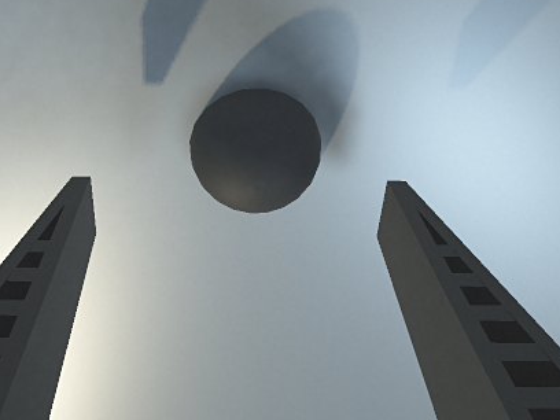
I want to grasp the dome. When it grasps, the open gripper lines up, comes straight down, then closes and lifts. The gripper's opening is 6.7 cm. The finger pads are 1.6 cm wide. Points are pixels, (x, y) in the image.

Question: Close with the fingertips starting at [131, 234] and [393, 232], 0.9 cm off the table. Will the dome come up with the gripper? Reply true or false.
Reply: false
